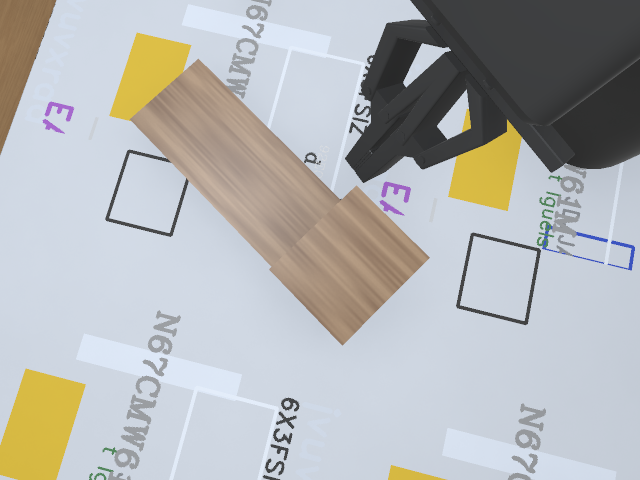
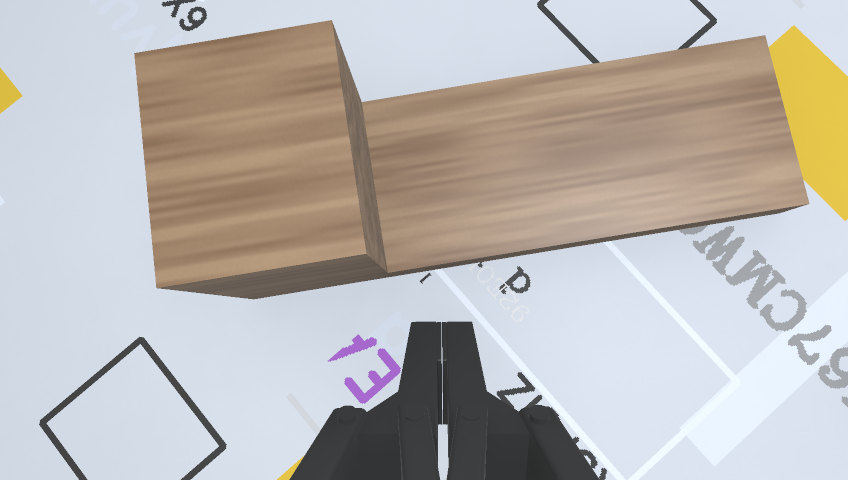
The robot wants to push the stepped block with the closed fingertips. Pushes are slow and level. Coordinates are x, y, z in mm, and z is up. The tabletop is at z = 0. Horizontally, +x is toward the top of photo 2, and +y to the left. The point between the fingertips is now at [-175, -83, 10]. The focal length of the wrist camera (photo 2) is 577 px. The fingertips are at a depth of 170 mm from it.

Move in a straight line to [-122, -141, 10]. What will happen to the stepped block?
It slides, and turns counterclockwise by about 15° (seen from above).

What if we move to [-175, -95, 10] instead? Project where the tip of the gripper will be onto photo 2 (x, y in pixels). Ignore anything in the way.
[481, 353]

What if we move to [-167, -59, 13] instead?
[358, 322]

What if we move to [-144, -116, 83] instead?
[627, 195]
